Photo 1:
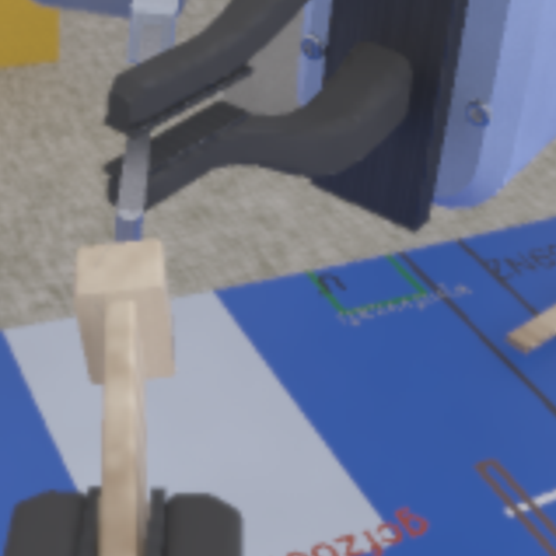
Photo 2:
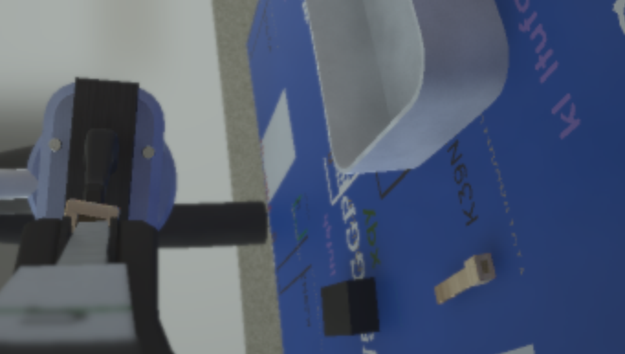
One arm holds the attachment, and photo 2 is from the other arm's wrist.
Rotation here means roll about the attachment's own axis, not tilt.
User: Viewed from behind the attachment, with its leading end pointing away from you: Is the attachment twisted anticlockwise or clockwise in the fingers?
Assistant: anticlockwise

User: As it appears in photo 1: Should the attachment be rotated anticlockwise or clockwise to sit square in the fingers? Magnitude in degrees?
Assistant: clockwise, 5 deg
